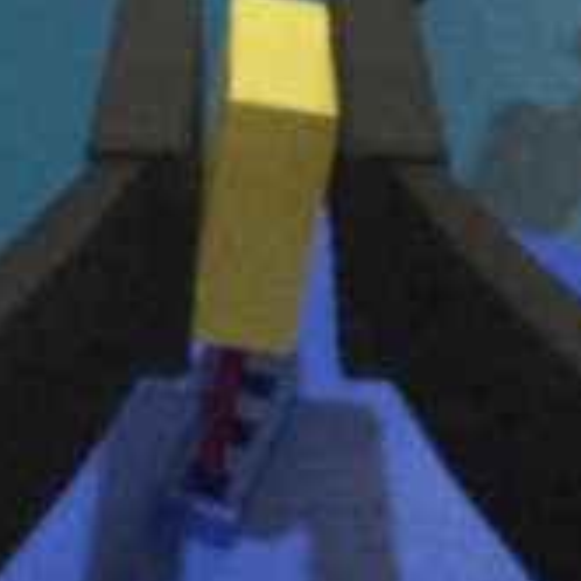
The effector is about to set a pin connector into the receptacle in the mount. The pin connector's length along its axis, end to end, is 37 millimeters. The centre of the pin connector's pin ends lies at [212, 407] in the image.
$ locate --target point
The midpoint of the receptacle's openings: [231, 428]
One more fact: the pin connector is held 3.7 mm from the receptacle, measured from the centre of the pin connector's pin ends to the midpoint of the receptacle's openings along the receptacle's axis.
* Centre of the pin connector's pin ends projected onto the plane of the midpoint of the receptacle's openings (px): [207, 439]

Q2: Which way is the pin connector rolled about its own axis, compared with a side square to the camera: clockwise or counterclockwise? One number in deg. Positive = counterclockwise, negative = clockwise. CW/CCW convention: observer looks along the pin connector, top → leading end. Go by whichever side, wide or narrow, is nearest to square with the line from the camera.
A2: +5

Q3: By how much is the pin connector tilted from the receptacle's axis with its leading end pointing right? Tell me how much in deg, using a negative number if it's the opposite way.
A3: -2

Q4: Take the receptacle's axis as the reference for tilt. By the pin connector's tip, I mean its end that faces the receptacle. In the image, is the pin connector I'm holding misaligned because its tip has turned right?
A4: No
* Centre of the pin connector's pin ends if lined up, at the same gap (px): [237, 396]

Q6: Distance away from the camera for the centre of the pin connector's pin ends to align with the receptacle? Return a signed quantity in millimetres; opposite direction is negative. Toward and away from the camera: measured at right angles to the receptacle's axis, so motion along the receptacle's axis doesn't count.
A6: +2.3

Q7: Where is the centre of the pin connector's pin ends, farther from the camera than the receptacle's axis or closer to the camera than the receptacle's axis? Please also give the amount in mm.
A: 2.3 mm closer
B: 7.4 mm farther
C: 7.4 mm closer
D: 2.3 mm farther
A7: A

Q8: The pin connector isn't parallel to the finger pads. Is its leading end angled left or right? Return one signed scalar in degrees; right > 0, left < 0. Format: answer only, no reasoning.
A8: -10

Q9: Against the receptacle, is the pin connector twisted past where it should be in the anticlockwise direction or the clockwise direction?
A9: anticlockwise

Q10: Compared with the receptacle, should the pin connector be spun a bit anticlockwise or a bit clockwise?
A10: clockwise

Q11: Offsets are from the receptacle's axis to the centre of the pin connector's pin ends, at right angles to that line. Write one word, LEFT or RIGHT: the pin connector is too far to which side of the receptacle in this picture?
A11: LEFT

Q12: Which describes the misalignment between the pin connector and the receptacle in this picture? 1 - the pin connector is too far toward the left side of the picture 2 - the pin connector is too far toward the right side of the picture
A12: 1

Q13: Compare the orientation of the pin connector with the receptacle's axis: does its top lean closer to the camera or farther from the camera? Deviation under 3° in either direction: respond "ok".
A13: ok
